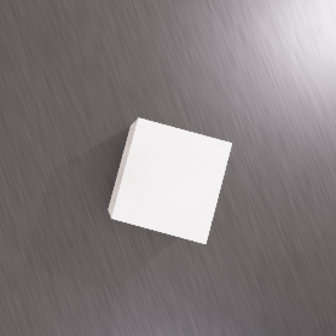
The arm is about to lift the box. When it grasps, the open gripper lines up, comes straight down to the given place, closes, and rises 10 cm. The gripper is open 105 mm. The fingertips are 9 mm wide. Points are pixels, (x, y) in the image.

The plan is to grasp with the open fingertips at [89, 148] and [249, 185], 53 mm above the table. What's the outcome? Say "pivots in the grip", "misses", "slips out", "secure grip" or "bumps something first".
secure grip
